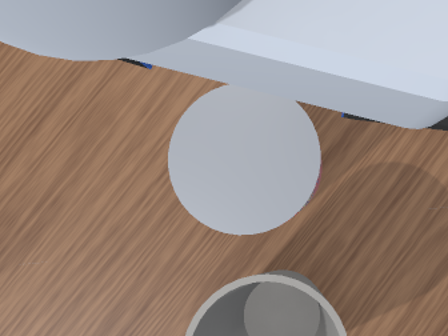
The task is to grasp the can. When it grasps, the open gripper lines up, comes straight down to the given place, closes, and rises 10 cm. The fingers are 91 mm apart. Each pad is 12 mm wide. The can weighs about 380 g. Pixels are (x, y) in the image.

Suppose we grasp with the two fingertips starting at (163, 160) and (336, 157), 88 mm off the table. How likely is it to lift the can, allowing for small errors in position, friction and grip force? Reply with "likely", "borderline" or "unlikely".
likely
